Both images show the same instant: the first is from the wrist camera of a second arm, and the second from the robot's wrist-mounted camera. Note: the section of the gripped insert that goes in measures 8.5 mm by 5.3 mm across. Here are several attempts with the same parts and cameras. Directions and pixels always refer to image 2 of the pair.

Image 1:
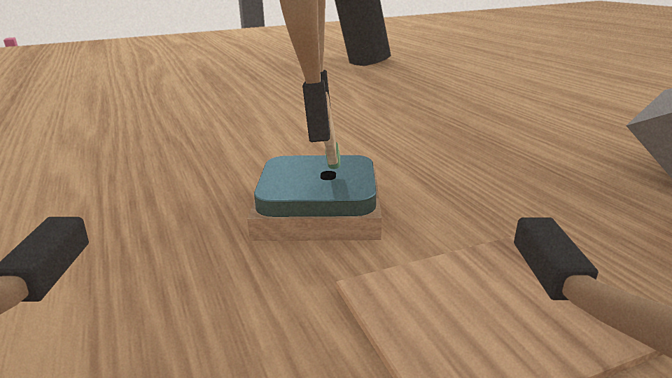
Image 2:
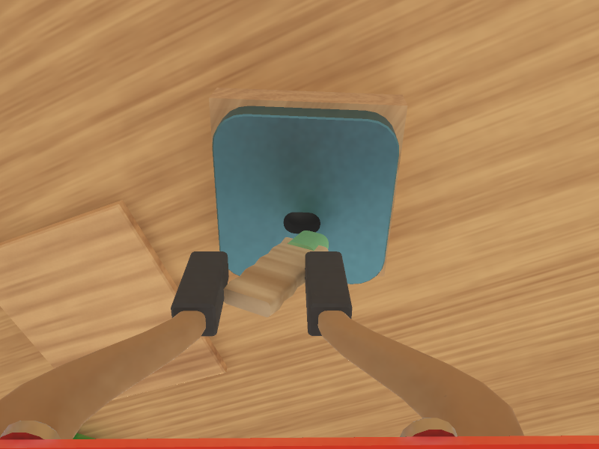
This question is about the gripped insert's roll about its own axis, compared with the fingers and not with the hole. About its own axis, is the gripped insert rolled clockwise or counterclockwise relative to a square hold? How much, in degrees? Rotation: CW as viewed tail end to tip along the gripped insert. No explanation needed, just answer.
Clockwise, 2°
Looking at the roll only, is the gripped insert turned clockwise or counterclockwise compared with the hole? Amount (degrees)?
Counterclockwise, 1°
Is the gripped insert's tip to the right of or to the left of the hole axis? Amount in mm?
Right, 4 mm
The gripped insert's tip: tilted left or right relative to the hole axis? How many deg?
Right, 24°

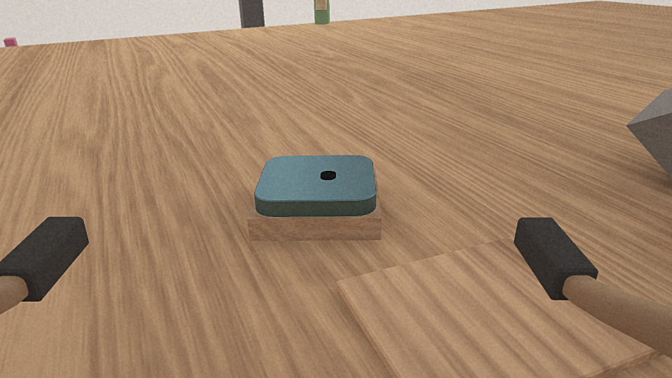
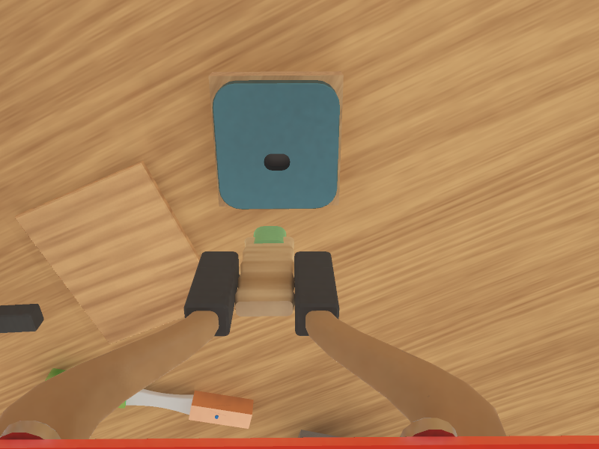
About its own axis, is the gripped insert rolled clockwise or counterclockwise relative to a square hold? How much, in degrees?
Counterclockwise, 1°
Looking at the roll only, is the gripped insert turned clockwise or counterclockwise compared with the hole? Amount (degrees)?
0°
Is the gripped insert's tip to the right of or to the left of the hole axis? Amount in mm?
0 mm
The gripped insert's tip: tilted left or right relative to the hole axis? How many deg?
0°

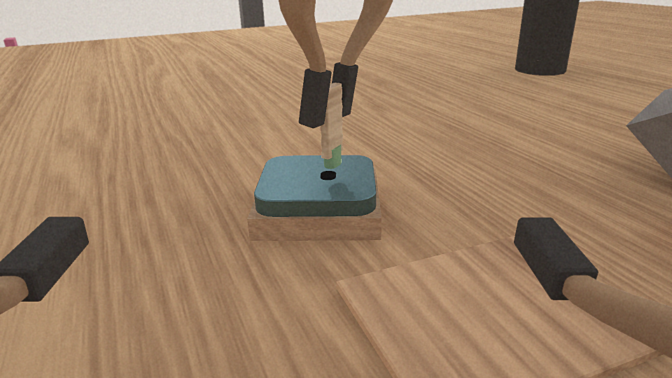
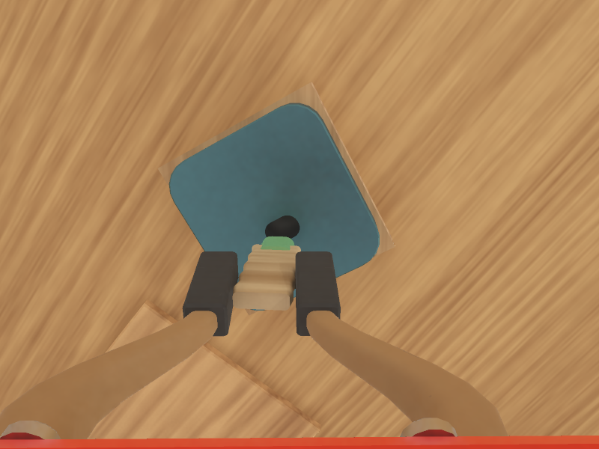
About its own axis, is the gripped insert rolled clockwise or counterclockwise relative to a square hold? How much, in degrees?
0°
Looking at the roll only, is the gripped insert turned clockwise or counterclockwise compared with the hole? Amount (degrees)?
Clockwise, 29°
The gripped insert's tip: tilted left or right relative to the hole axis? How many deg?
0°

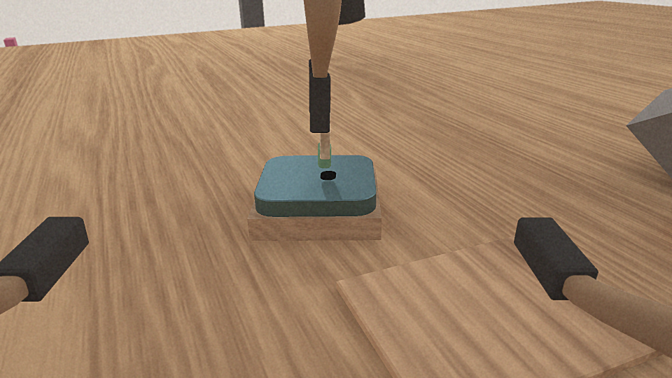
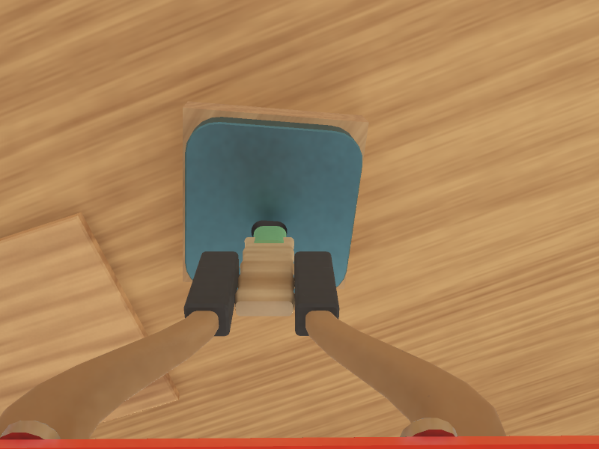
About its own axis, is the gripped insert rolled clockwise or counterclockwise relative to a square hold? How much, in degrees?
0°
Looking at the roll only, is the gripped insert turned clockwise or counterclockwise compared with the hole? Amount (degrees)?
Counterclockwise, 5°
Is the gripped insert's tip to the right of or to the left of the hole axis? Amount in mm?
0 mm
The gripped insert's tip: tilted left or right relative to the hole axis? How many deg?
Right, 3°

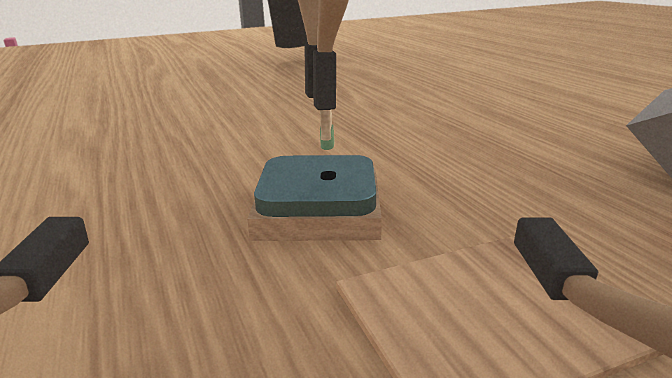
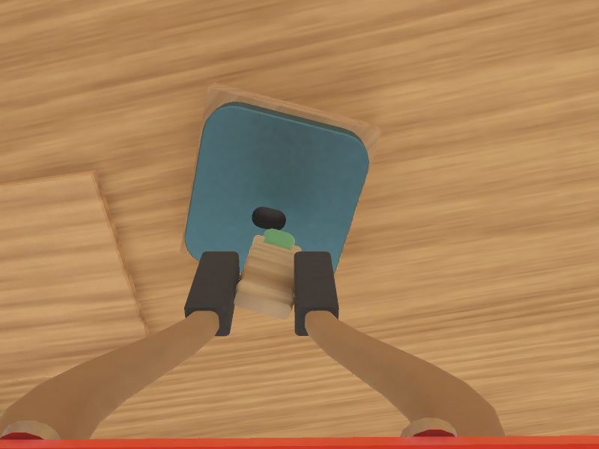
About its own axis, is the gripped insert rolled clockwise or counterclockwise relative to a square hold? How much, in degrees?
Clockwise, 16°
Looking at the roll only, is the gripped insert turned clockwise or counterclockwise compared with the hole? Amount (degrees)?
Clockwise, 2°
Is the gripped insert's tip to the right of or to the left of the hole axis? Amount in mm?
Right, 4 mm
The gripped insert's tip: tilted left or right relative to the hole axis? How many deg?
Right, 2°
